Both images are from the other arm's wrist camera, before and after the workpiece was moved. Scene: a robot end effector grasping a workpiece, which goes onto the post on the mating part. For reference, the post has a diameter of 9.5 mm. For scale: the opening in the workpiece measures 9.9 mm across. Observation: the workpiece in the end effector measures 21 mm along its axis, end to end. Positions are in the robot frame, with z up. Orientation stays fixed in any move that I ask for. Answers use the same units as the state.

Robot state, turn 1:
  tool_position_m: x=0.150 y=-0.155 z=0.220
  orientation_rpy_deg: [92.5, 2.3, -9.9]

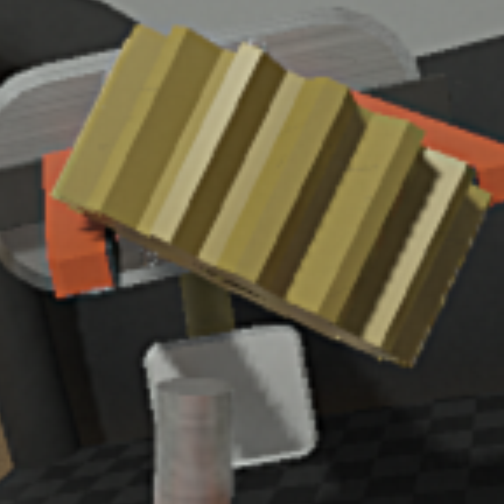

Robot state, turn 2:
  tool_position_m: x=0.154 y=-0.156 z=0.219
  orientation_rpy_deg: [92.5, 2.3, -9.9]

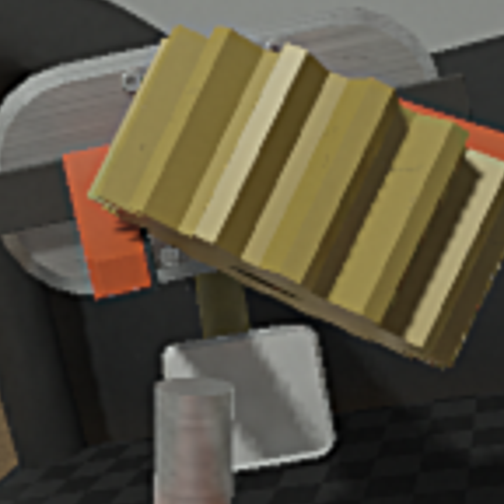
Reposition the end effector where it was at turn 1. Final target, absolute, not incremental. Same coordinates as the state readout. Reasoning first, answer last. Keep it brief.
Now at x=0.154 y=-0.156 z=0.219
Move by x=-0.004 y=0.001 z=0.001
x: 0.154 - 0.004 = 0.150
y: -0.156 + 0.001 = -0.155
z: 0.219 + 0.001 = 0.220
=> x=0.150 y=-0.155 z=0.220
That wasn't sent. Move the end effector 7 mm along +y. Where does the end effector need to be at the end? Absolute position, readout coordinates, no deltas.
x=0.154 y=-0.149 z=0.219
